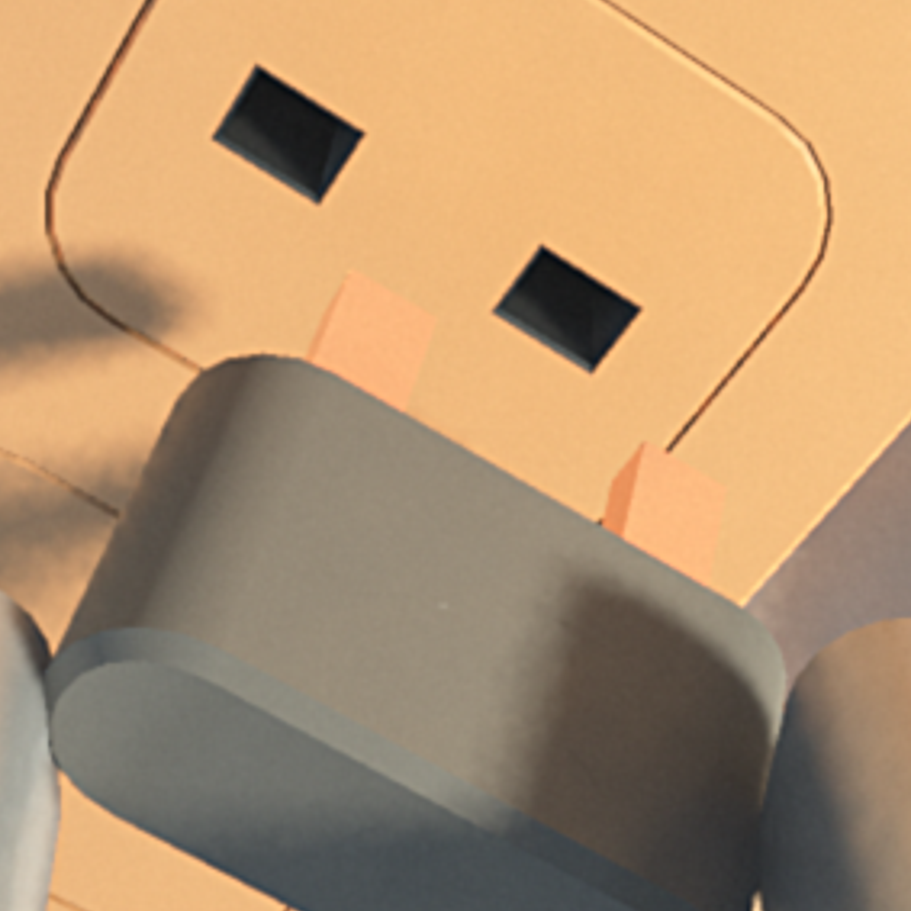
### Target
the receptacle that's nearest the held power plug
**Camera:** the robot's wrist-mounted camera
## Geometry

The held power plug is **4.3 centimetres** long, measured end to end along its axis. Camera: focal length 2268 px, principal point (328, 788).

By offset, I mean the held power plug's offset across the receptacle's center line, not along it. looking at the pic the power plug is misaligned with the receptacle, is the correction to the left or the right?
to the left

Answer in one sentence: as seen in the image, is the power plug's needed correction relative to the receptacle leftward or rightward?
Its needed correction is leftward.

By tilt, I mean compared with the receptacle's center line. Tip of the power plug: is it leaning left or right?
Right.

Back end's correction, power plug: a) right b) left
a

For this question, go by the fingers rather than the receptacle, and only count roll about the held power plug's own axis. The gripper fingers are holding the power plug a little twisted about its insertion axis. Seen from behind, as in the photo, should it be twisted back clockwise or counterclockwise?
Counterclockwise

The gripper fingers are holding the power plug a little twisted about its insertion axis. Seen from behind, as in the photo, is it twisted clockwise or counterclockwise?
Clockwise

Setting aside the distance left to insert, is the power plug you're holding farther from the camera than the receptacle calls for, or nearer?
Farther

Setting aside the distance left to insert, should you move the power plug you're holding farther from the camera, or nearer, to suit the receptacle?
Nearer

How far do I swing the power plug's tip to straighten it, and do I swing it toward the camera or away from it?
8°, away from the camera

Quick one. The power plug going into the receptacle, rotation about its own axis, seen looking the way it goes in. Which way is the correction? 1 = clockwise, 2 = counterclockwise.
1

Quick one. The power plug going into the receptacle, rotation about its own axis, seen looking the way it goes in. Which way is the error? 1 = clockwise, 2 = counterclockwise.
2
